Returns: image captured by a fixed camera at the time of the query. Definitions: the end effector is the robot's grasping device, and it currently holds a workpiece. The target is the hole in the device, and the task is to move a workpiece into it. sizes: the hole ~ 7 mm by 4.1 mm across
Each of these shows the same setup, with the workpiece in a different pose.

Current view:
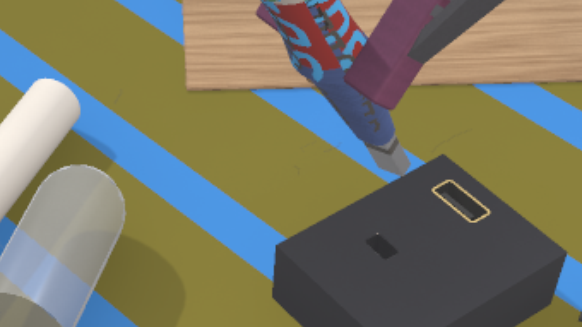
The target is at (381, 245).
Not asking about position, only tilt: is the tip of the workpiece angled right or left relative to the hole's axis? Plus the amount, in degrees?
right, 20.7°
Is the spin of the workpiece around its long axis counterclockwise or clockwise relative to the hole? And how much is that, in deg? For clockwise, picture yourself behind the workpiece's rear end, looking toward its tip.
counterclockwise, 15.5°
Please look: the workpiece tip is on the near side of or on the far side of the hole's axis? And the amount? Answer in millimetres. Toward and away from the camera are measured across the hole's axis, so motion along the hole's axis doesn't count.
near side, 0.1 mm
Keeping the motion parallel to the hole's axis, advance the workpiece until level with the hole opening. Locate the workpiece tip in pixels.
(381, 246)

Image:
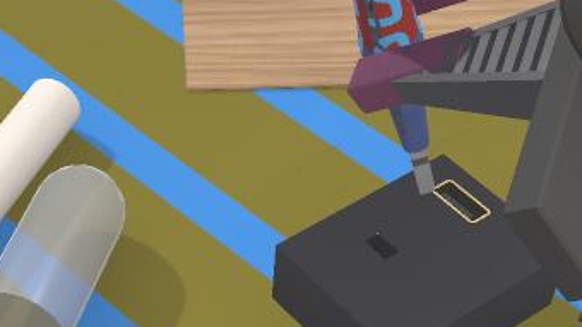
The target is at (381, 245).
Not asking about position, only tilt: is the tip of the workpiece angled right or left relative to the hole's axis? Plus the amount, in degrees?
right, 16.1°
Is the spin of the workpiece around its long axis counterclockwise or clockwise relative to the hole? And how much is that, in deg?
clockwise, 31.3°
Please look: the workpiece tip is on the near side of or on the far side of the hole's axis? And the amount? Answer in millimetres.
far side, 7.7 mm
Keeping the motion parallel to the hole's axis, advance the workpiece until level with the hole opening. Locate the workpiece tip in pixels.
(416, 226)

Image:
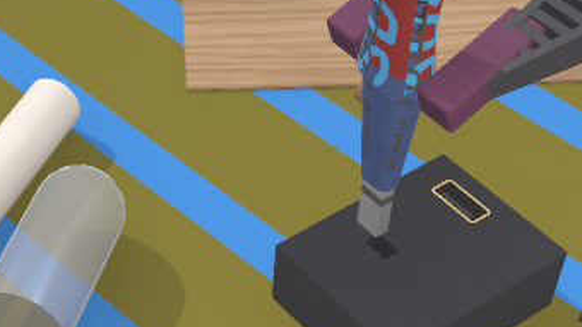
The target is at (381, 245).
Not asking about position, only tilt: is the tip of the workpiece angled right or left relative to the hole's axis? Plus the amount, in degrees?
0.0°
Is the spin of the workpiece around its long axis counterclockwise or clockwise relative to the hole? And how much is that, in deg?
0.0°
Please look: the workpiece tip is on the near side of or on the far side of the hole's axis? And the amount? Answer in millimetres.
near side, 3.5 mm
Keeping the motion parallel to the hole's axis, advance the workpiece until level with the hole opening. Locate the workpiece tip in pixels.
(367, 255)

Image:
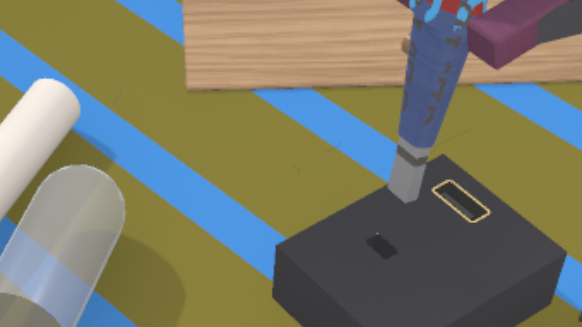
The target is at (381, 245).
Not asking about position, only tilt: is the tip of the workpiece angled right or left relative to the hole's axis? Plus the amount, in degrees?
left, 3.5°
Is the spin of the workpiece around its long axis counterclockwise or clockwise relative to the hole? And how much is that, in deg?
clockwise, 5.2°
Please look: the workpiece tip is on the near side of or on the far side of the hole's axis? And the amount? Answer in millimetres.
far side, 2.5 mm
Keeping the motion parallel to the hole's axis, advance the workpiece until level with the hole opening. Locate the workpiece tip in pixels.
(394, 239)

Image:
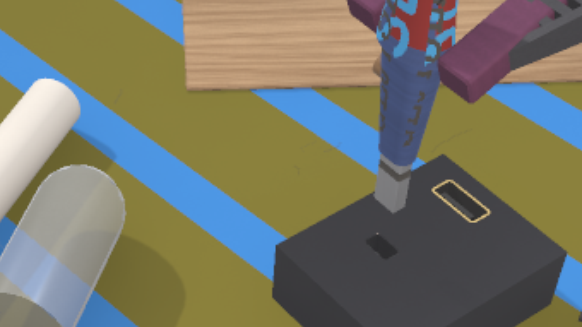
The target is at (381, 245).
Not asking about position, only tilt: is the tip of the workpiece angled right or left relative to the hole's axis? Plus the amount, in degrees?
0.0°
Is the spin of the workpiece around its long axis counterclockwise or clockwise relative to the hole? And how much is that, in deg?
0.0°
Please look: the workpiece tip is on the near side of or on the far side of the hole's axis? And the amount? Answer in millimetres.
0.0 mm
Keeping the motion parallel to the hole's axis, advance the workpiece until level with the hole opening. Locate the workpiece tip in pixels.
(381, 245)

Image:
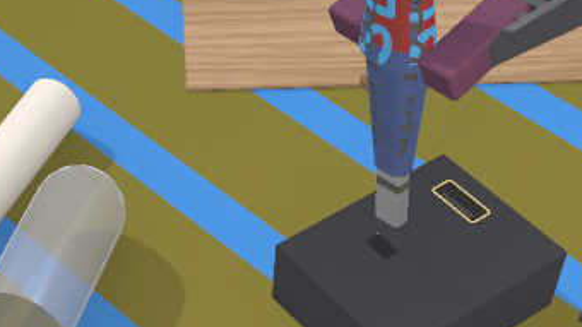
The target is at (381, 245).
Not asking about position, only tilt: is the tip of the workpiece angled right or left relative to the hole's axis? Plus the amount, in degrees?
right, 5.6°
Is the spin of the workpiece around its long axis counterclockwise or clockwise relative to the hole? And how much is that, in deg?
counterclockwise, 4.4°
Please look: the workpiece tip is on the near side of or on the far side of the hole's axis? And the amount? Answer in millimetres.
near side, 1.3 mm
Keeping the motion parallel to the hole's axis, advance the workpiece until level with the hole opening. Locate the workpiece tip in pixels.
(385, 250)

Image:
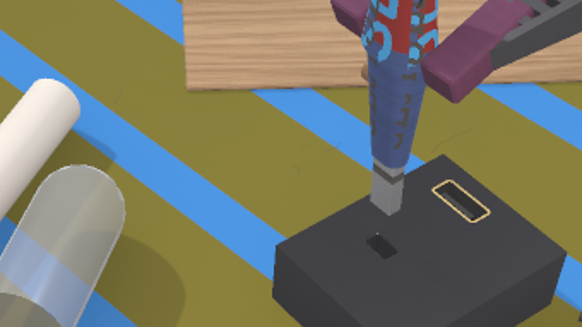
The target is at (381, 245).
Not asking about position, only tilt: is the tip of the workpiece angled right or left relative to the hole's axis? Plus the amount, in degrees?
right, 2.8°
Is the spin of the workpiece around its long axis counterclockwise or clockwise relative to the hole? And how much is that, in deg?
0.0°
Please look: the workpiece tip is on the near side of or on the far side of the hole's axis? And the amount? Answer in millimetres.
far side, 2.4 mm
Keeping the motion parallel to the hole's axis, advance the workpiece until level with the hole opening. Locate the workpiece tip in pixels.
(379, 237)

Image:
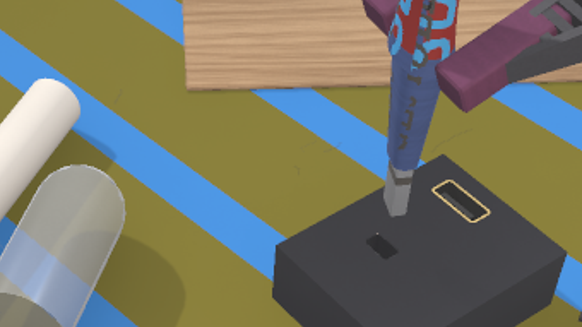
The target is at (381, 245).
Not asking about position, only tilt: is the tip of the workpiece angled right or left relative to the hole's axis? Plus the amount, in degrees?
0.0°
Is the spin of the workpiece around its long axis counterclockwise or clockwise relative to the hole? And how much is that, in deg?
clockwise, 26.7°
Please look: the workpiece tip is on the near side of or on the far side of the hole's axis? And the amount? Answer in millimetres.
far side, 1.2 mm
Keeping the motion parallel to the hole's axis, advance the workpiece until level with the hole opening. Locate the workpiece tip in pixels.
(388, 243)
